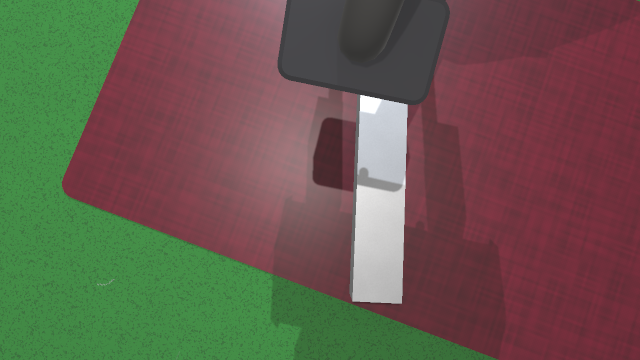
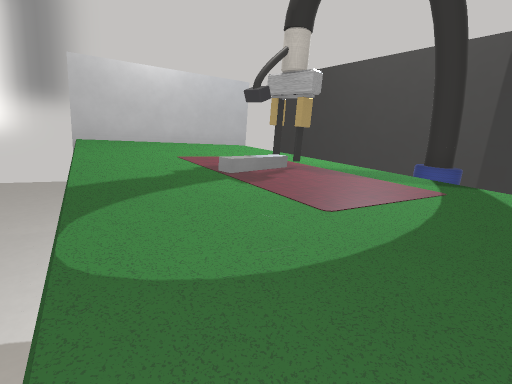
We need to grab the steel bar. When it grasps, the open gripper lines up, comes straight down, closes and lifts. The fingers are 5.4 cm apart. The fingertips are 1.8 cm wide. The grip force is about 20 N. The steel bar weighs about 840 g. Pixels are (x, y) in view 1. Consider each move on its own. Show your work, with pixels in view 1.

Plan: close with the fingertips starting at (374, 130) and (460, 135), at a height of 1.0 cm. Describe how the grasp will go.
Way in: a finger hits the steel bar at (376, 113).
Answer: A finger hits the steel bar on the way in.

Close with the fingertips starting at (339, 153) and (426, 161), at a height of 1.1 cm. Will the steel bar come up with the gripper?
Way in: clear.
The fingers overlap it by 1.2 cm from their tips.
Width at the pads: 2.8 cm
Once gripped, the pads press on it head-on.
Weight: about 840 g
Center of mass: (379, 161), 0.3 cm horizontally from the middle of where it's gripped
The pads can hold that.
Answer: Yes.

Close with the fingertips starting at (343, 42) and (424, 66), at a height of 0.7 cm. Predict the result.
Way in: clear.
The fingers overlap it by 1.6 cm from their tips.
Width at the pads: 3.2 cm
Once gripped, the pads press on it about 15° from head-on.
Weight: about 840 g
Center of mass: (379, 161), 7.1 cm horizontally from the middle of where it's gripped
That's more twist than the pads can resist.
Answer: It swings in the fingers, since they grip too far from its center of mass.

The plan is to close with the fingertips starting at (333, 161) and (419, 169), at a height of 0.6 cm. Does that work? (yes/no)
Way in: clear.
The fingers overlap it by 1.6 cm from their tips.
Width at the pads: 2.8 cm
Once gripped, the pads press on it head-on.
Weight: about 840 g
Center of mass: (379, 161), 0.2 cm horizontally from the middle of where it's gripped
The pads can hold that.
Answer: yes

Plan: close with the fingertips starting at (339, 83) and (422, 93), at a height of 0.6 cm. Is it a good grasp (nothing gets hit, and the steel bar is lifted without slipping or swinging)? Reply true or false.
Way in: clear.
The fingers overlap it by 1.7 cm from their tips.
Width at the pads: 2.9 cm
Once gripped, the pads press on it head-on.
Weight: about 840 g
Center of mass: (379, 161), 4.9 cm horizontally from the middle of where it's gripped
That's more twist than the pads can resist.
Answer: false

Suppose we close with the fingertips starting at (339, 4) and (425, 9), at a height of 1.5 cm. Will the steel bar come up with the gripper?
Way in: clear.
Between the pads: nothing. They close 0.6 cm to the side of it.
Answer: No.
